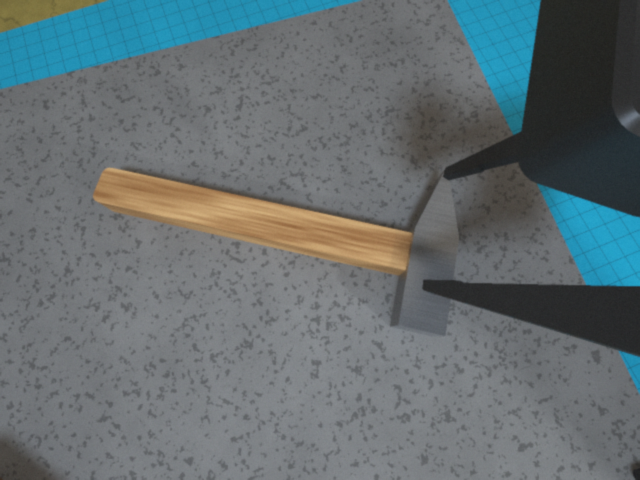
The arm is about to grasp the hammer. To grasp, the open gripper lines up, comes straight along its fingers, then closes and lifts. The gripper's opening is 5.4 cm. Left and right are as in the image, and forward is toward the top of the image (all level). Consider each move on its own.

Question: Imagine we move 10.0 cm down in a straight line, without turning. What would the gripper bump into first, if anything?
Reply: The hammer

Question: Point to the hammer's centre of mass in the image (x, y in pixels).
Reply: [405, 258]

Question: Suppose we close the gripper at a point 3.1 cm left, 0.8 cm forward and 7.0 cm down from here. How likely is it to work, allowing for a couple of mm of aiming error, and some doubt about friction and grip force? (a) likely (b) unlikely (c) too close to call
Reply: c
